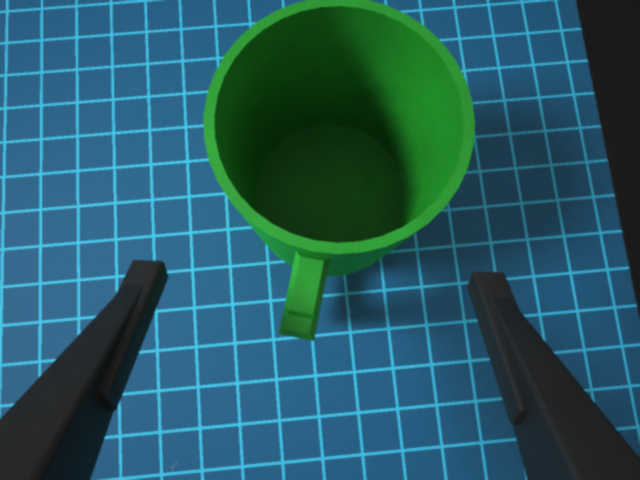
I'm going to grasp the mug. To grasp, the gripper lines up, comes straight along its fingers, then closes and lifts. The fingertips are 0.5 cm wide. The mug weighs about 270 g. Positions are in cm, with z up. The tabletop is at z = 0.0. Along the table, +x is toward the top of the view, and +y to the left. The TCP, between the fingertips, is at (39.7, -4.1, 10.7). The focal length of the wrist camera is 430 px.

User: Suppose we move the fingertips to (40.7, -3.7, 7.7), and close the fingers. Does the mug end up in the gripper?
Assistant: Yes

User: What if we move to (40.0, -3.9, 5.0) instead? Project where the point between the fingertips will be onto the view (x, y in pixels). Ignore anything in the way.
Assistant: (313, 276)
